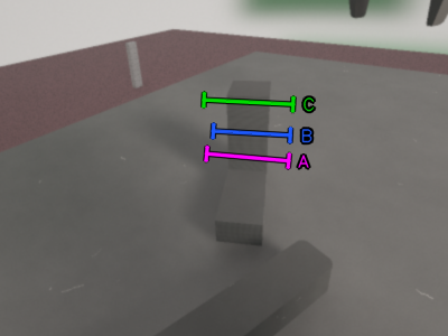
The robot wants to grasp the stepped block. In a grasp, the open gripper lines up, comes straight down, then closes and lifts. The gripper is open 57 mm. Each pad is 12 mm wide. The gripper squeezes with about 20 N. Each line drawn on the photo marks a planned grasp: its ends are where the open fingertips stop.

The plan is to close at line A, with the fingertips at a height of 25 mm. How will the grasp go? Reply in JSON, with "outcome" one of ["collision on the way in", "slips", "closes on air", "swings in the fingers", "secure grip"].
{"outcome": "secure grip"}
